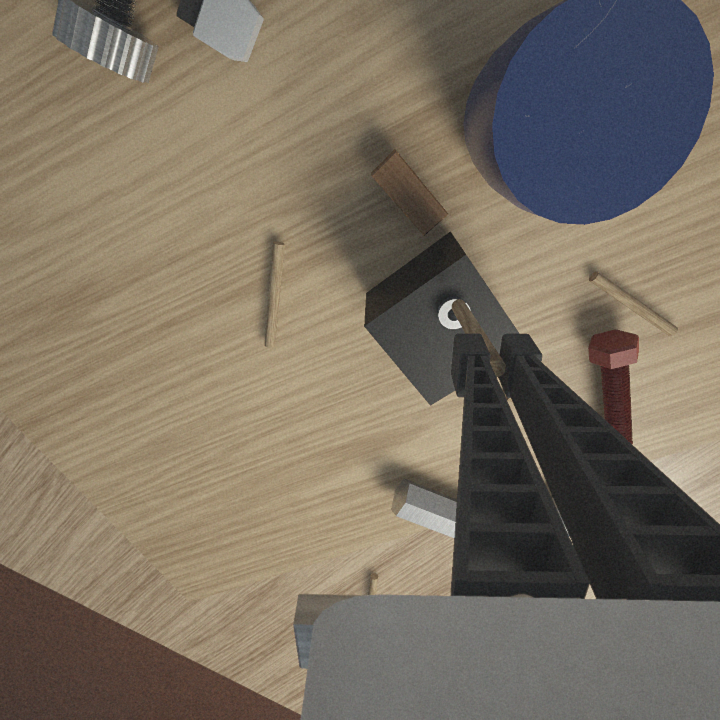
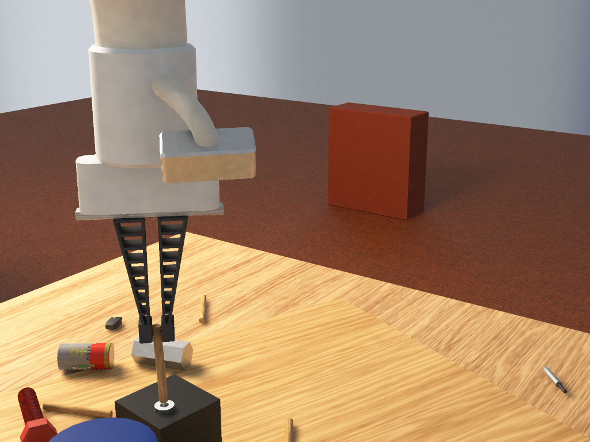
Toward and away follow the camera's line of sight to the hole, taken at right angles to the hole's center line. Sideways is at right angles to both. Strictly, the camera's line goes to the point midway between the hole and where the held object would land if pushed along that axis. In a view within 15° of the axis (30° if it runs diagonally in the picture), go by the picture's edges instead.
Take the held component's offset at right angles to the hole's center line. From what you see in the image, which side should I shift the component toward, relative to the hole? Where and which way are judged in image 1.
The left
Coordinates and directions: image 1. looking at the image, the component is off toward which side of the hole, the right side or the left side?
the right side
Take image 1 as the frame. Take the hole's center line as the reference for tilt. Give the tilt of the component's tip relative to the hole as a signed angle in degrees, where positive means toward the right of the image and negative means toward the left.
-3°
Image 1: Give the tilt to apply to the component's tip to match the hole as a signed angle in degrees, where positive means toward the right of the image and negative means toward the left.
+3°
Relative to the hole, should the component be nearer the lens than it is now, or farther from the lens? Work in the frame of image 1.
Farther
